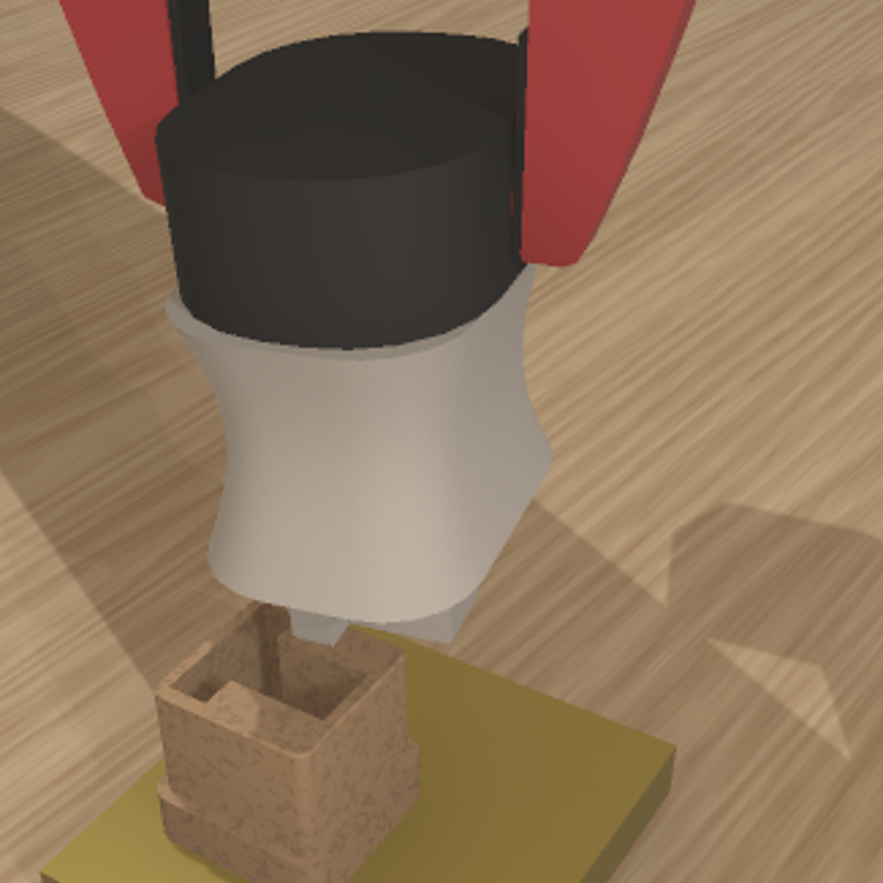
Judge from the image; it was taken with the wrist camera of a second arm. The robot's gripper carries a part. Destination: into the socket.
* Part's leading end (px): x=394, y=610
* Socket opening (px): x=280, y=669
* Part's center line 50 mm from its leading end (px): x=372, y=305
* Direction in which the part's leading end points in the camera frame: [0.06, 0.77, 0.64]
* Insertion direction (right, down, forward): [0.02, 0.76, 0.65]
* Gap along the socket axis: 5.9 mm
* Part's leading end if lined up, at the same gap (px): x=278, y=639
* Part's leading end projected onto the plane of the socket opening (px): x=394, y=640
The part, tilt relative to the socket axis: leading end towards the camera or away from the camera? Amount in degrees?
Towards, 1.3°
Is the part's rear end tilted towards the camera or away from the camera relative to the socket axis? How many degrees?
Away, 1.3°
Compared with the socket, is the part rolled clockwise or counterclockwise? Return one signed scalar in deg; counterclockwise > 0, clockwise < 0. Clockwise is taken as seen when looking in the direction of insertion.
10.4
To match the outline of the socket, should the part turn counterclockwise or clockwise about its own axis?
Clockwise
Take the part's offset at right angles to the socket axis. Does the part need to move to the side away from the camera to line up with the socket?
No
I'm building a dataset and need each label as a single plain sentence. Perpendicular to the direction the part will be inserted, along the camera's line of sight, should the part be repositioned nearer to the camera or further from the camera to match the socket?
It should be repositioned nearer to the camera.
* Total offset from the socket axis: 18.6 mm
